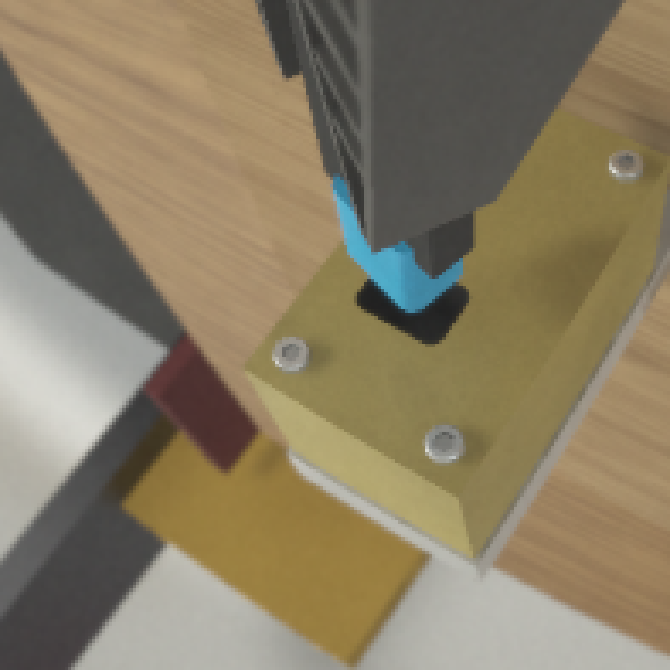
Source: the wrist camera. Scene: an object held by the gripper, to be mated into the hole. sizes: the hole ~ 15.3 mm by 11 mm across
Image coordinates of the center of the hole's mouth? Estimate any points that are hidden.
(412, 297)
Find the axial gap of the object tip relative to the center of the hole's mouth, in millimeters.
10.6
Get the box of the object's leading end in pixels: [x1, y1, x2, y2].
[344, 208, 466, 317]
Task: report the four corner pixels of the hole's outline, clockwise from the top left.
(390, 248), (476, 292), (435, 350), (349, 302)
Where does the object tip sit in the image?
(404, 261)
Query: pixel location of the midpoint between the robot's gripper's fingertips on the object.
(378, 126)
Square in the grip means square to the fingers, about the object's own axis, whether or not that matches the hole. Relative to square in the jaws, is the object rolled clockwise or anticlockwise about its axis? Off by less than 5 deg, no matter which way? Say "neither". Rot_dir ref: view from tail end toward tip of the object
anticlockwise
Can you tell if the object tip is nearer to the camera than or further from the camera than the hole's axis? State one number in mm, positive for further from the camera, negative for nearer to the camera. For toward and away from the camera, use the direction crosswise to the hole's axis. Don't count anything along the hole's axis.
0.0
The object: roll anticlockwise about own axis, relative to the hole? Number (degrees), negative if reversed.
-15.6
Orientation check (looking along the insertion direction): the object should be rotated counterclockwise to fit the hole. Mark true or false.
True
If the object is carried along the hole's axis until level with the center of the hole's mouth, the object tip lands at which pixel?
(413, 297)
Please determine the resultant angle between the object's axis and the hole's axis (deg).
3.4
